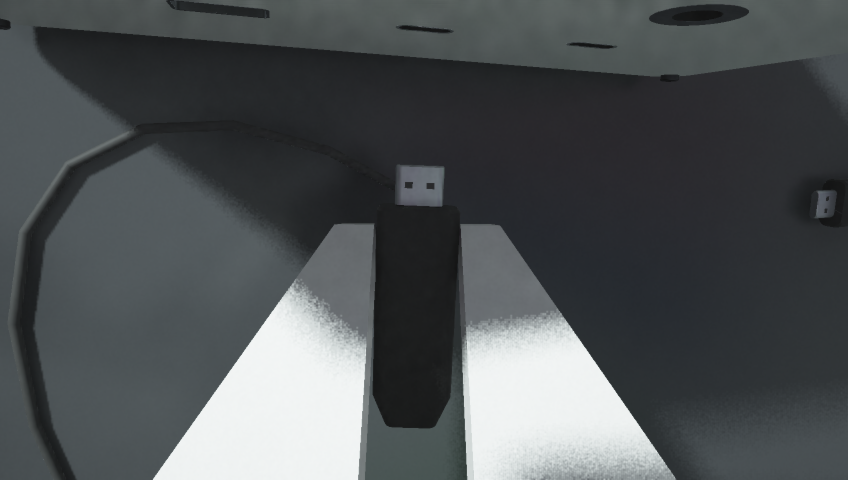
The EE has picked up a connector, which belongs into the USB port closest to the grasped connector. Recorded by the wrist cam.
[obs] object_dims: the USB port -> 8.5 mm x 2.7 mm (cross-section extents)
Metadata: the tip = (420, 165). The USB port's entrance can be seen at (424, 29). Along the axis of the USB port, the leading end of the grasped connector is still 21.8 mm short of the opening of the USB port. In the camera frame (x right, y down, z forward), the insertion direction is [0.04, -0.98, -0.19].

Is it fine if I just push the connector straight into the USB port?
Not yet. Turn the connector 15° clockwise, as seen from its tail end. Then guide it straight in.
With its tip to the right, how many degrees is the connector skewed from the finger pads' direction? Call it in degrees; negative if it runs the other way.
2
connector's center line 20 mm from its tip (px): (415, 279)
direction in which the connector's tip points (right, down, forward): [0.04, -0.98, -0.19]
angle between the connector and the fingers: 44°
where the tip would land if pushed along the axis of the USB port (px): (424, 29)
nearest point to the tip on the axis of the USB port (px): (420, 165)
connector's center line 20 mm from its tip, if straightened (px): (416, 279)
